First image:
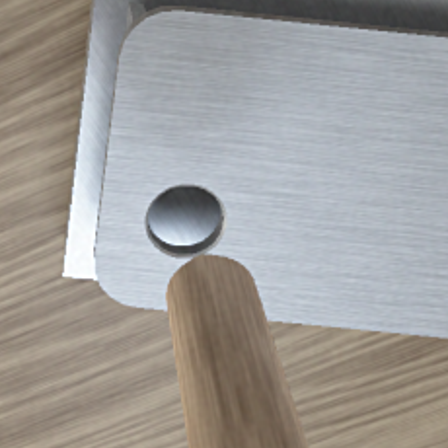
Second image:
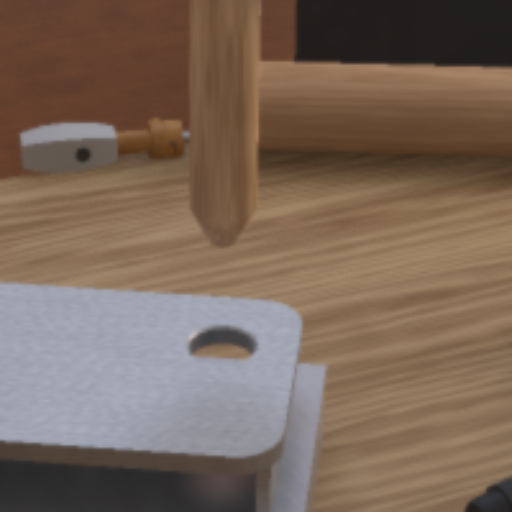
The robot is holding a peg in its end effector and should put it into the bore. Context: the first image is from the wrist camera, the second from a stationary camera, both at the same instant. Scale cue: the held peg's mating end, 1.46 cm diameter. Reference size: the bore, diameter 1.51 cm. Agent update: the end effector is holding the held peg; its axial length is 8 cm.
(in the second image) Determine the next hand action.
Move the peg 5 mm away from the camera. Then slide it straight in.
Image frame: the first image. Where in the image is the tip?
(204, 269)
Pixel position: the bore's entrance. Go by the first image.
(185, 221)
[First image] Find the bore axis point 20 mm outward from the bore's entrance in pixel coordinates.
(197, 267)
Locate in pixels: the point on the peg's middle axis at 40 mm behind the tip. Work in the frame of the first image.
(239, 414)
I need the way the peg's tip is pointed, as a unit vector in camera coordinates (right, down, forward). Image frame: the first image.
[0.03, -0.38, 0.92]
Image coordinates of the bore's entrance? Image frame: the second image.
(222, 344)
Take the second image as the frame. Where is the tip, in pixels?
(222, 241)
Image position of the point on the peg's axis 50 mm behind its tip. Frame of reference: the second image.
(225, 29)
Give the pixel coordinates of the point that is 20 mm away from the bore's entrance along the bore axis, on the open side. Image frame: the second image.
(222, 268)
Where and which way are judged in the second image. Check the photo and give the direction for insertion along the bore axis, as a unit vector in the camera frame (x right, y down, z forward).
[-0.03, 0.90, 0.44]
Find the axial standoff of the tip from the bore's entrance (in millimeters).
30 mm
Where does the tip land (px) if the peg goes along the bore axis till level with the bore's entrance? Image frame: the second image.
(221, 355)
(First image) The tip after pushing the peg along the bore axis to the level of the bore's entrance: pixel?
(186, 200)
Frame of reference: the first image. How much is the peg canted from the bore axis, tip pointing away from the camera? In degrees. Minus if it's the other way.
-1.7
